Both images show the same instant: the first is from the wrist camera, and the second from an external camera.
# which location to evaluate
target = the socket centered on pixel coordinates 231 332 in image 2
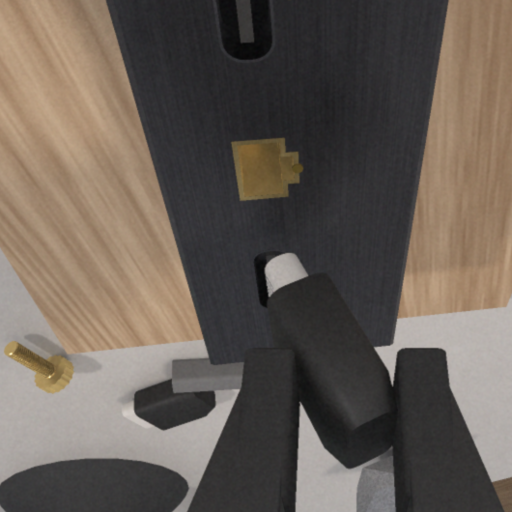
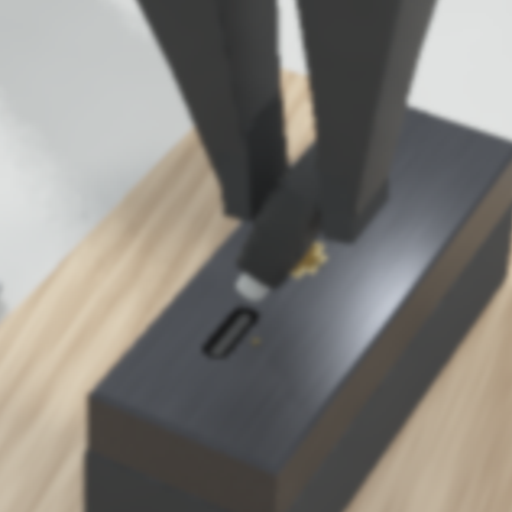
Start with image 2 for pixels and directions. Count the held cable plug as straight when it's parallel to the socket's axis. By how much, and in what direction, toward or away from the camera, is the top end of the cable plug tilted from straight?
9° toward the camera

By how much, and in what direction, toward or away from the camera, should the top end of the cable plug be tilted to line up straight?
9° away from the camera

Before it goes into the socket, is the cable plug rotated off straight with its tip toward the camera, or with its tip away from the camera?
It's rotated with its tip away from the camera.

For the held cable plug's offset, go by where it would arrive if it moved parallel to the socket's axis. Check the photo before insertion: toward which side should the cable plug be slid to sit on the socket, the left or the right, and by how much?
The left, 7.0 mm

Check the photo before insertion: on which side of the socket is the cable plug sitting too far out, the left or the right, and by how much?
The right, 7.0 mm

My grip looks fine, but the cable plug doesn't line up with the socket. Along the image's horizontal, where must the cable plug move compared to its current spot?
To the left of it.

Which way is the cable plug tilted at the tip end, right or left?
Left

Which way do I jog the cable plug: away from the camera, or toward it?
toward

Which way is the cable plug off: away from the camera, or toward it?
away

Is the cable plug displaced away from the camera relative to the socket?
Yes
